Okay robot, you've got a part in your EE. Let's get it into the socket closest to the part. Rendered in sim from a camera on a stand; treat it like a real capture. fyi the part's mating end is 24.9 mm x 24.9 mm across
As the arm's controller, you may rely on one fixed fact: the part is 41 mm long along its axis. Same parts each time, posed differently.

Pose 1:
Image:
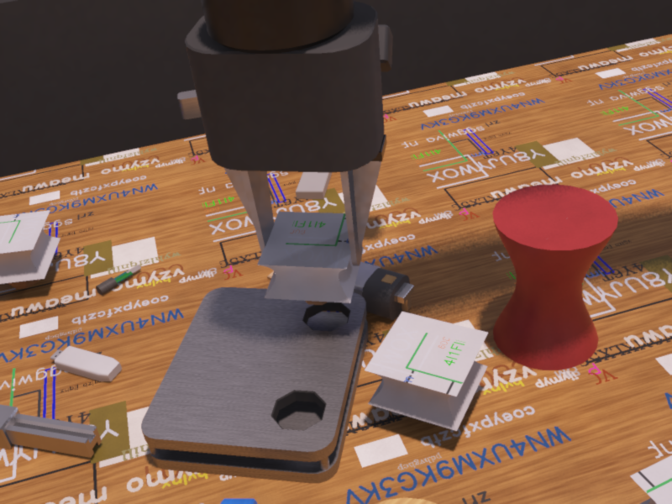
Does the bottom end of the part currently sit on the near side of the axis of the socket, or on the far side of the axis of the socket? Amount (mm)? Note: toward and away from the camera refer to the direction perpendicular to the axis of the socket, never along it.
Far side, 8.0 mm
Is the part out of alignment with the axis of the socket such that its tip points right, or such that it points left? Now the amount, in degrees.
0°
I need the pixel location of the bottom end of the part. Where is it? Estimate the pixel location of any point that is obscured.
(318, 293)
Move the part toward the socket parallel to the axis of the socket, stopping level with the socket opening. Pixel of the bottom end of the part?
(320, 307)

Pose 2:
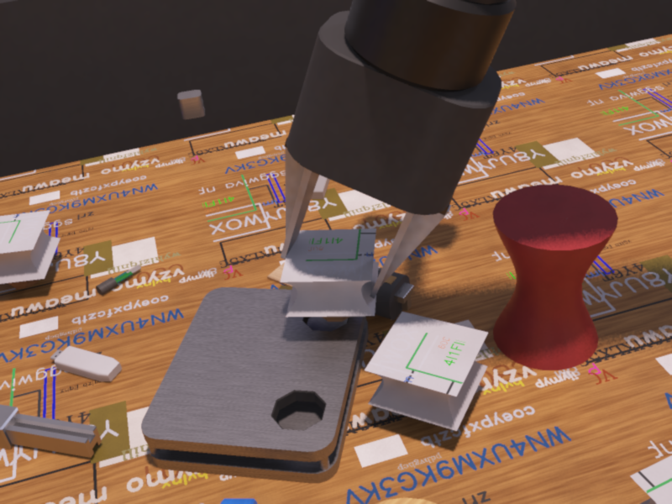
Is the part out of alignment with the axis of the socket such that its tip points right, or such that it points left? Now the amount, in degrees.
0°
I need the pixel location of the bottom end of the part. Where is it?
(336, 310)
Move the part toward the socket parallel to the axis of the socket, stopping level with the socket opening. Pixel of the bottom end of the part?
(337, 314)

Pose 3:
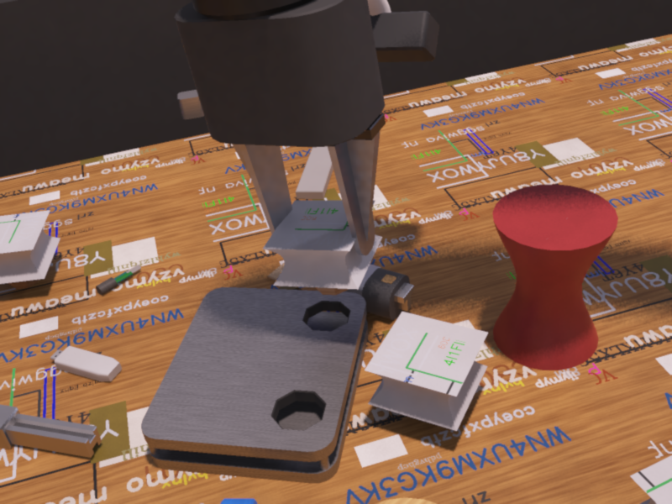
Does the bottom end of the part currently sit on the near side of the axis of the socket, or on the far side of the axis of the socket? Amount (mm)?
Near side, 1.5 mm
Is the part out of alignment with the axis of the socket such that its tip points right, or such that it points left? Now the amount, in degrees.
Right, 5°
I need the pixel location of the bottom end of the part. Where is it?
(334, 284)
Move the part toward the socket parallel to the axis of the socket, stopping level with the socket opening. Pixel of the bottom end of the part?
(338, 315)
